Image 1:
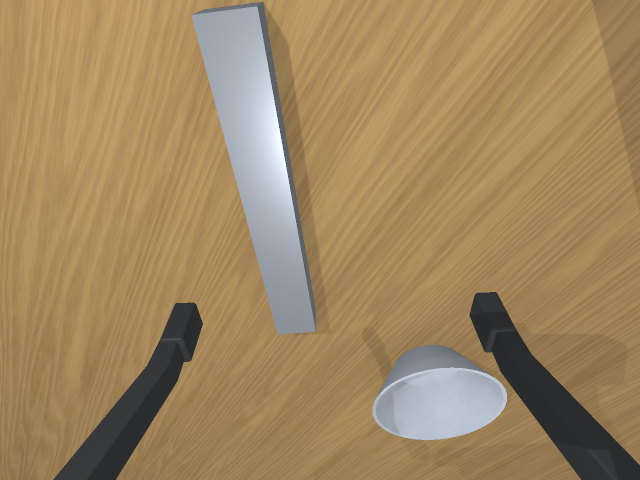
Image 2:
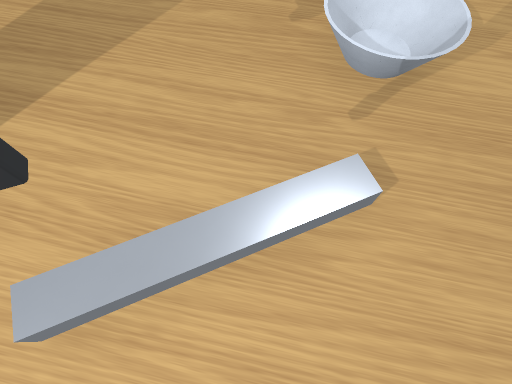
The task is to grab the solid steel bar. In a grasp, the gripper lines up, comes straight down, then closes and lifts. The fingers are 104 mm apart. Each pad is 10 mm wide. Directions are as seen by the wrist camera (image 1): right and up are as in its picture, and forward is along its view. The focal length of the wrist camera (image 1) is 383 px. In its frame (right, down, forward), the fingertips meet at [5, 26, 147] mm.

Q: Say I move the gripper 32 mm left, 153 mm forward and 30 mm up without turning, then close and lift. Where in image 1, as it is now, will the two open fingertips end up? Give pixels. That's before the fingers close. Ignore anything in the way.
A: [220, 237] and [353, 232]

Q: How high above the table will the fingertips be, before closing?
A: 14 mm

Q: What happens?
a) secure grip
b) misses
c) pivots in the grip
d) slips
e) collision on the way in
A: c
